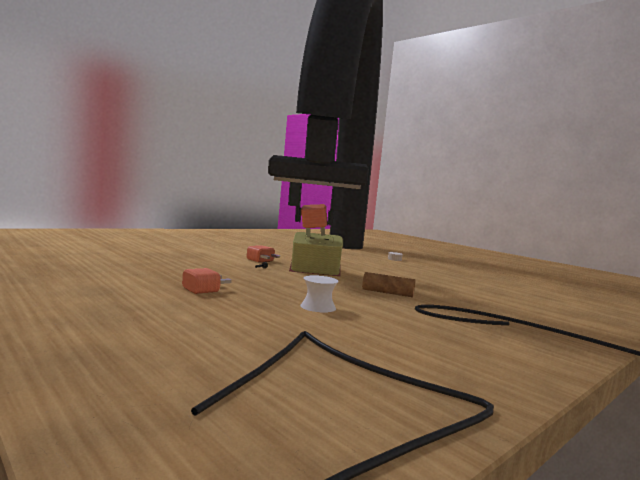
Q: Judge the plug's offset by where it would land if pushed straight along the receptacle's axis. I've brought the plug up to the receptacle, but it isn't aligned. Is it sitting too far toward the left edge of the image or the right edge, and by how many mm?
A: The left edge, 6 mm

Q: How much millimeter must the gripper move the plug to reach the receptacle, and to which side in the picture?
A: 6 mm to the right

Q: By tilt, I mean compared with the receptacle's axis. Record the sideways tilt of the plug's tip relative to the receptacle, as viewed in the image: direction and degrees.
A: Right, 9°

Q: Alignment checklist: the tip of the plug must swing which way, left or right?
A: left
